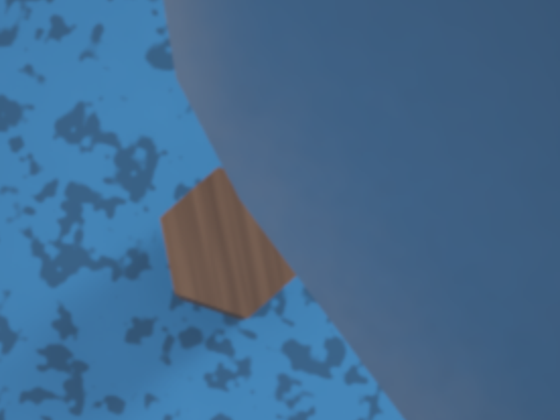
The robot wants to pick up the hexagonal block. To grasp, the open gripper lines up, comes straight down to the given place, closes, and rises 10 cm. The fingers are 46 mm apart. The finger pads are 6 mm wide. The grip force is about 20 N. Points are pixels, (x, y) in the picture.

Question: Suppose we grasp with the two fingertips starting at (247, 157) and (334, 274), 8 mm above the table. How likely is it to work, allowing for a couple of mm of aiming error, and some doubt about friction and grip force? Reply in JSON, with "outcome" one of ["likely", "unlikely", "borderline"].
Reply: {"outcome": "unlikely"}
